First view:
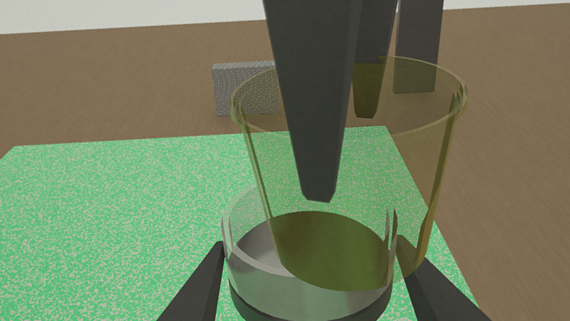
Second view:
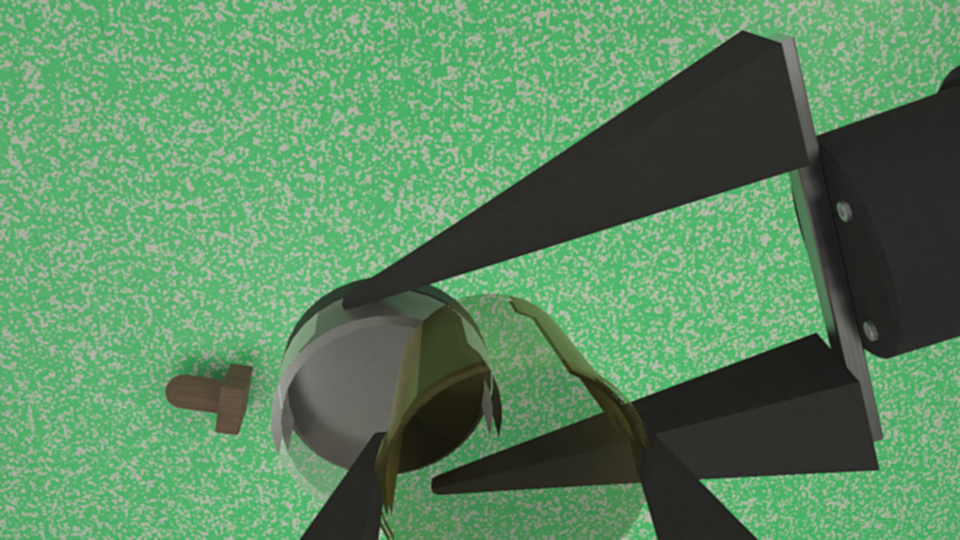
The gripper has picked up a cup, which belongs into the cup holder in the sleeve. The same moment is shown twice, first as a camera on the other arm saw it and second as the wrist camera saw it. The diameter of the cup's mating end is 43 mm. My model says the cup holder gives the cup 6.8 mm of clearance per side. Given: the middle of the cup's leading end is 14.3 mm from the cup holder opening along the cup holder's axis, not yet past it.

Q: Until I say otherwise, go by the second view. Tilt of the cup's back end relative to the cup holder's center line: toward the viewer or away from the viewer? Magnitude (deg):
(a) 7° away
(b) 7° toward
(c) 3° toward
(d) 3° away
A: d
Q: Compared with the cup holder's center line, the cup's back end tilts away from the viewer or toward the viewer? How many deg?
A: away, 3°
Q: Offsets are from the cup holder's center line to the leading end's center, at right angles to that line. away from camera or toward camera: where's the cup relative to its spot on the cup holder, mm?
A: toward camera, 17.6 mm
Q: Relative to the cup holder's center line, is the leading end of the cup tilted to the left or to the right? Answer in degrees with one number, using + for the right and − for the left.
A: 0
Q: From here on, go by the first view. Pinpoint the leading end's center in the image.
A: (349,236)
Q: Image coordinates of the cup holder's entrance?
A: (308,215)
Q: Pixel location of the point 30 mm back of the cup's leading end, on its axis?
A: (346,142)
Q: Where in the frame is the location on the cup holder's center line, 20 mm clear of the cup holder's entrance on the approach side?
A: (306,167)
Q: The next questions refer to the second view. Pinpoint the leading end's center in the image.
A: (486,372)
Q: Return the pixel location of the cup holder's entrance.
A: (388,421)
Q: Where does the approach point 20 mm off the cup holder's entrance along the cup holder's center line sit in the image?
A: (390,463)
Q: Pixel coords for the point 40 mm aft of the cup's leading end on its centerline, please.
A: (511,470)
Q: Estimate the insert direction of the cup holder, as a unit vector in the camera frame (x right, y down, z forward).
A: [-0.12, -0.34, 0.93]
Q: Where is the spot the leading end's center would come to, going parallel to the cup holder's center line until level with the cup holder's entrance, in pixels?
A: (479,347)
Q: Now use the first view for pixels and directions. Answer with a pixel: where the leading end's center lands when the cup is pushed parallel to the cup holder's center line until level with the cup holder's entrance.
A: (348,274)
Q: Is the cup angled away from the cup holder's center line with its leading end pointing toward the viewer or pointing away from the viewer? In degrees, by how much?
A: toward, 1°
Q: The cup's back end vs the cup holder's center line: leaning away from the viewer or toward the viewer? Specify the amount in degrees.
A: away, 1°
